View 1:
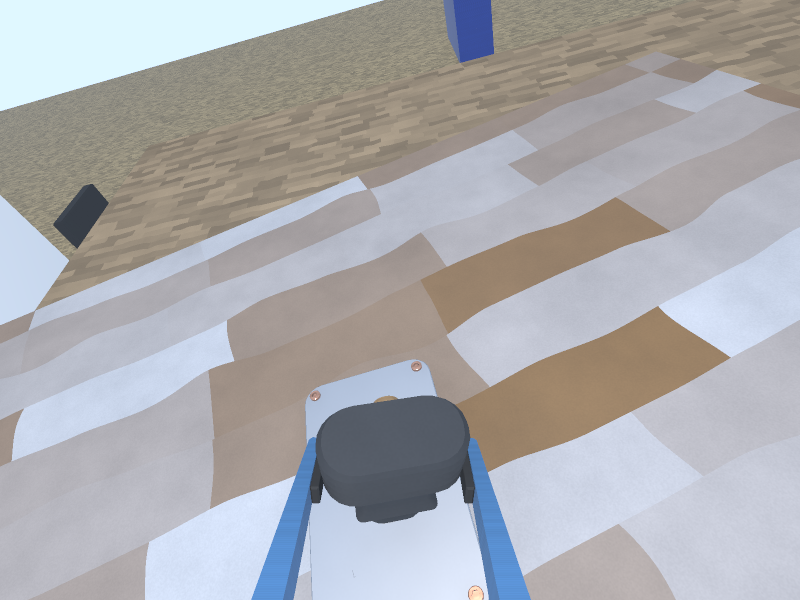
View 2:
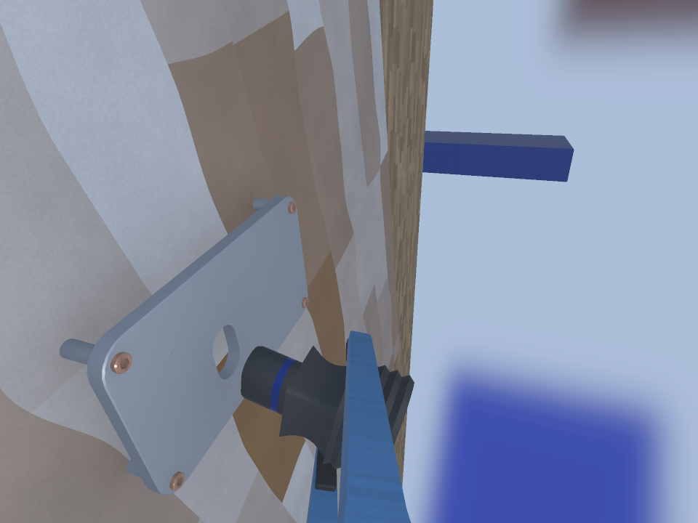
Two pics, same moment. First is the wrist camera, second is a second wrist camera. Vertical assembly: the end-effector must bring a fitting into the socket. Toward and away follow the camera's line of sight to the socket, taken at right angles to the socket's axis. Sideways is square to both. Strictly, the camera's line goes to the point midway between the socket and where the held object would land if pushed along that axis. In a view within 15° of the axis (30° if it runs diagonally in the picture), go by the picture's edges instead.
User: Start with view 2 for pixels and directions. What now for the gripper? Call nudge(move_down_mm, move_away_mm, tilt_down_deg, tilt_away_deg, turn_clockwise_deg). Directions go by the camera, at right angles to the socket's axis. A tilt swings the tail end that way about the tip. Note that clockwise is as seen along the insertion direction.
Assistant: nudge(-4.0, 2.0, -9, -11, 0)

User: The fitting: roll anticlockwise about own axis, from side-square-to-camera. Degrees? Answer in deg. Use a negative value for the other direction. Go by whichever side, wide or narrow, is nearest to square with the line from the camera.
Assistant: -35

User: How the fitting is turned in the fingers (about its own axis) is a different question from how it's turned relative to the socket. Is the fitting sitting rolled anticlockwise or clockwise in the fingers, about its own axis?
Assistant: anticlockwise
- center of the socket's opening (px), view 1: (395, 502)
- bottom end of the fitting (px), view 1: (392, 503)
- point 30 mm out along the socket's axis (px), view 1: (374, 472)
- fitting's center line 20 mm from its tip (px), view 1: (393, 479)
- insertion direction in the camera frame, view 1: [0.22, 0.66, 0.72]
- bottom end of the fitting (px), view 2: (250, 371)
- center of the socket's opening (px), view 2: (227, 352)
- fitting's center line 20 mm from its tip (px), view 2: (306, 395)
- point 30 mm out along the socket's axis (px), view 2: (306, 371)
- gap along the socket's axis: 11.9 mm
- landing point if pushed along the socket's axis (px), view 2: (220, 363)
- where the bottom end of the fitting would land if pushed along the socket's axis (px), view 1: (400, 514)
